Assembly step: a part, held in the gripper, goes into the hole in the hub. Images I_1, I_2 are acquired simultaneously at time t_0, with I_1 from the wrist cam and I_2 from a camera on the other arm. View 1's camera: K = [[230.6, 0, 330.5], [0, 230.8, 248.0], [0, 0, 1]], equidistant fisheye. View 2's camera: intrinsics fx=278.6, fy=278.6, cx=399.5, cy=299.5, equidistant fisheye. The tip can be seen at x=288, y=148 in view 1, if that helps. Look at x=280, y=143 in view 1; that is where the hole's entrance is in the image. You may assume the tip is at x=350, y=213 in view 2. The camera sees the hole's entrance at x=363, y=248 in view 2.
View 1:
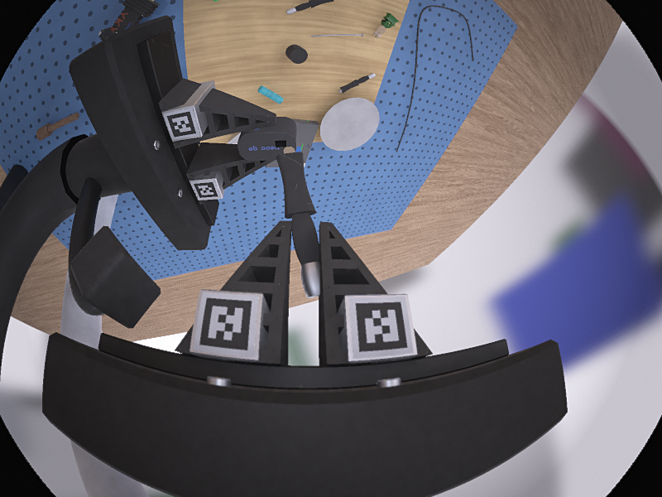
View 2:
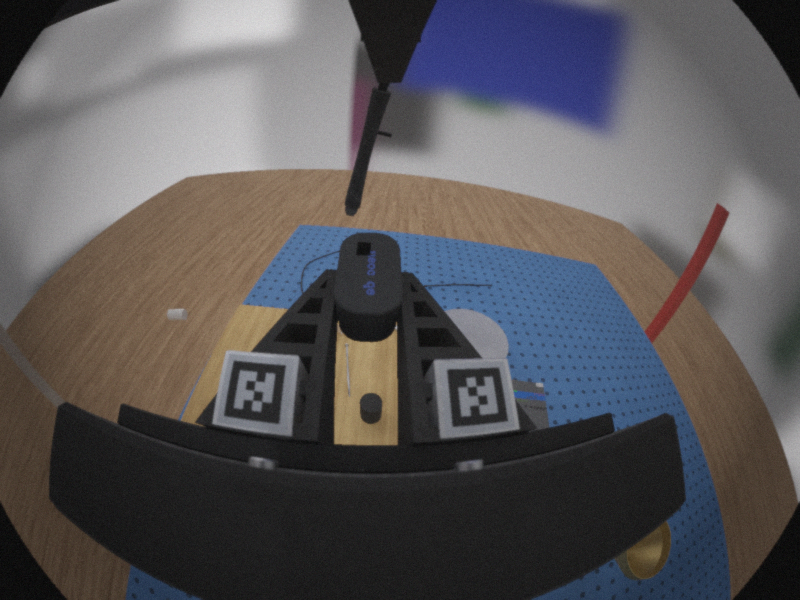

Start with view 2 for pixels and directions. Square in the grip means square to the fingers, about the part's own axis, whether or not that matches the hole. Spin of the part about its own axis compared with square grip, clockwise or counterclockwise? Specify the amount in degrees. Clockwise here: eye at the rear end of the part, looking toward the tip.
Clockwise, 2 deg
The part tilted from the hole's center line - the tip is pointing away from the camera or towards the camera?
Towards
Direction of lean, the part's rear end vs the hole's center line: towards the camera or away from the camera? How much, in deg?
Away, 8 deg
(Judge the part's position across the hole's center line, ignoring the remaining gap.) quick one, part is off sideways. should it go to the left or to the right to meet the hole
to the right
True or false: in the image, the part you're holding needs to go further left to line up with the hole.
False
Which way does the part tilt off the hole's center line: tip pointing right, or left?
Left
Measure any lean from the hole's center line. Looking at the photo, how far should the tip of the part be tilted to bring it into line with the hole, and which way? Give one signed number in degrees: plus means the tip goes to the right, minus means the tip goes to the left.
11°
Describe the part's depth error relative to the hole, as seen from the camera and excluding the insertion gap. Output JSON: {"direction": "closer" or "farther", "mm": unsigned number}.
{"direction": "farther", "mm": 4}
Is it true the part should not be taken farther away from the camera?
Yes
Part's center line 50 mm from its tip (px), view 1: x=308, y=252
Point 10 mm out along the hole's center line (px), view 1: x=279, y=156
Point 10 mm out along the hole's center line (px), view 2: x=364, y=222
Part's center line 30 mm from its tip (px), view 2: x=376, y=108
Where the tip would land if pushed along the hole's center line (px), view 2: x=350, y=238
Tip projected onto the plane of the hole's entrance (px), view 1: x=289, y=136
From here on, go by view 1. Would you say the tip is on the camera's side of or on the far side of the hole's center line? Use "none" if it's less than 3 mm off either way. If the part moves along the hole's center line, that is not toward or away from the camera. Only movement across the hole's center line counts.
Camera's side
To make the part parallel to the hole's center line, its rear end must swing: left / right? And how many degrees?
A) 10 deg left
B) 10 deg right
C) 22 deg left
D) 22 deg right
A
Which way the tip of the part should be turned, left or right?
It should be turned to the right.
